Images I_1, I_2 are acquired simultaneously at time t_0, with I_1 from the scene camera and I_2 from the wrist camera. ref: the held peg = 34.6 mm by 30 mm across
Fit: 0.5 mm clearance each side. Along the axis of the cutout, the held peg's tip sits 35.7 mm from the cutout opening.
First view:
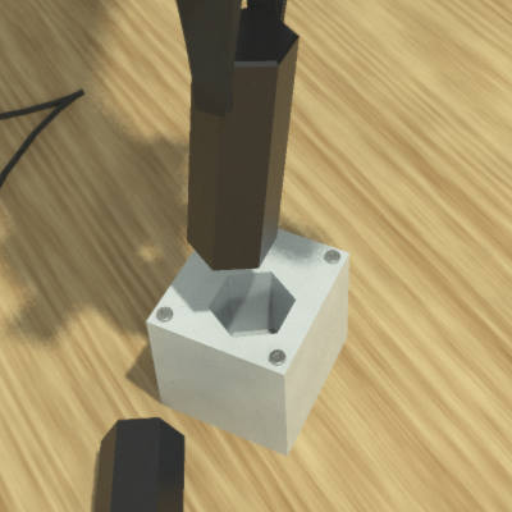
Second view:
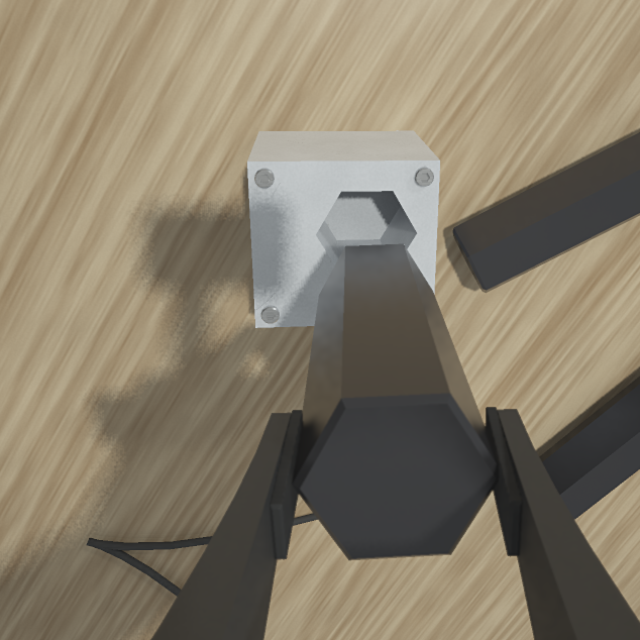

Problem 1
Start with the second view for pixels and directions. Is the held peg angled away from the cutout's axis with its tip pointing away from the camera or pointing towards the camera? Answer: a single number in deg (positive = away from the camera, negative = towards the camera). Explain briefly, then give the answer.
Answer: If it were straight, the held peg would be seen about 23° from end-on
It's seen about 18° from end-on
Its tail end leans 23 - 18 = 5° towards the camera, so its tip points away from the camera
Answer: +5
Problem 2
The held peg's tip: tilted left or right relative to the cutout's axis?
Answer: Right
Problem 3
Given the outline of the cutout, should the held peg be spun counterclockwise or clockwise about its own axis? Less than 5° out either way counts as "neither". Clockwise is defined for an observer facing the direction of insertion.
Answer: neither
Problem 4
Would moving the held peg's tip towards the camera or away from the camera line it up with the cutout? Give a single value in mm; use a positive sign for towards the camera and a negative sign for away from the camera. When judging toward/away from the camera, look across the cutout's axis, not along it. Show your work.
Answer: The second view: tip at (375, 291), cutout at (366, 234)
The first view: tip at (232, 241), cutout at (252, 303)
Let g be the gap along the axis, d the offset away from the second view's camera, and s the offset to the right in the second view
s ≈ -1.9 mm
In the second view it looks 17.7 mm out along the axis: 0.32 g + 0.95 d + 0.01 s = 17.7
In the first view it looks 24.2 mm out along the axis: 0.6 g + 0.21 d - 0.77 s = 24.2
Solving: g = 35.6 mm, d = 6.7 mm
Answer: +6.7
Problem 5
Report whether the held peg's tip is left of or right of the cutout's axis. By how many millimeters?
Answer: Left, 1.9 mm
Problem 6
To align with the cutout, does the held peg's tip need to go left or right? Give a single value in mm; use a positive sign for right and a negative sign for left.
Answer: +1.9
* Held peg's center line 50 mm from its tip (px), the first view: (238, 147)
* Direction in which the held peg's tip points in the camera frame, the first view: [-0.09, 0.74, 0.66]
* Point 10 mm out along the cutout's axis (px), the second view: (369, 243)
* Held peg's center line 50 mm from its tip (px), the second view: (383, 357)
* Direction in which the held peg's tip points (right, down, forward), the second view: [-0.04, -0.25, 0.97]
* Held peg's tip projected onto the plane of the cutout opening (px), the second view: (366, 252)
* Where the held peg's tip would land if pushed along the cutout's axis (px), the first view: (237, 297)
